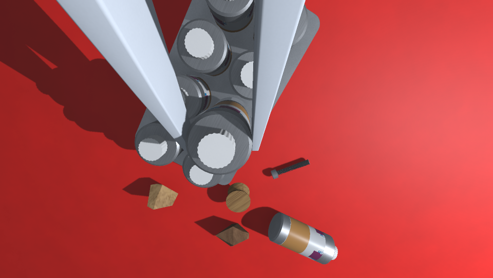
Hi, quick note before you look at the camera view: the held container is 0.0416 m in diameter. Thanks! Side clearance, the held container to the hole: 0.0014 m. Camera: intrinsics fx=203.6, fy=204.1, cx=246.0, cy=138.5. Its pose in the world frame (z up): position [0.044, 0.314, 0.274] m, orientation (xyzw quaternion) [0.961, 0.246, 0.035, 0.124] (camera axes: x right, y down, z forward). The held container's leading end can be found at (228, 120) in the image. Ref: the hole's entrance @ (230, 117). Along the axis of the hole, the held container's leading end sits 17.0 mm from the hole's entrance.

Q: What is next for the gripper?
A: It's lined up and straight, so guide it straight in.
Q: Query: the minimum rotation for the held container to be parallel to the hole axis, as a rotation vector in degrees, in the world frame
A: [0, 0, 0]
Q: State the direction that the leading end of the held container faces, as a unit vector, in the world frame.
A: [-0.01, 0.00, -1.00]
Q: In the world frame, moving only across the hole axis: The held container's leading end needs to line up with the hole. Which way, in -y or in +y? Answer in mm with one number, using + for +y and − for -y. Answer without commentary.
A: +0.5
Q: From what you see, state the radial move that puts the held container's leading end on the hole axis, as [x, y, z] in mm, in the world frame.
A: [0.2, 0.5, 0.0]
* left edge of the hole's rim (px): (210, 117)
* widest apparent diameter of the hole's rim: 40 px
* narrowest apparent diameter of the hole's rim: 39 px
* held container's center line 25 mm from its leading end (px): (227, 124)
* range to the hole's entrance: 23.0 cm
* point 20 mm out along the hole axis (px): (229, 120)
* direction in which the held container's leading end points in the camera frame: [-0.01, -0.26, 0.97]
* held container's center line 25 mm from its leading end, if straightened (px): (226, 124)
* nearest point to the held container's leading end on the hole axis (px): (229, 119)
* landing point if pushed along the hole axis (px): (230, 117)
